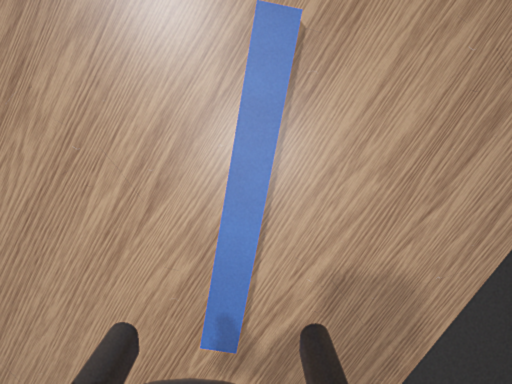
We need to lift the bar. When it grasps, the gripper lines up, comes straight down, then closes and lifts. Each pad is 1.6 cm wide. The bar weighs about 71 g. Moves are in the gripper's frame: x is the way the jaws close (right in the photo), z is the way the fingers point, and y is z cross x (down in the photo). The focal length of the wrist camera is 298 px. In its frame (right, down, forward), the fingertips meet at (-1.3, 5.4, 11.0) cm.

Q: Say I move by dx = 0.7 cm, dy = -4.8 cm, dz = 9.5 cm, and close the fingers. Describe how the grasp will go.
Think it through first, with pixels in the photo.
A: Open fingertips: (200, 172) and (290, 174)
Their height above the table: 0.7 cm
Way in: clear.
The fingers overlap it by 0.6 cm from their tips.
Width at the pads: 2.6 cm
Once gripped, the pads press on it about 10° from head-on.
Weight: about 71 g
Center of mass: (245, 195), 1.5 cm horizontally from the middle of where it's gripped
The pads can hold that.
Answer: It's held firmly, and lifts cleanly.
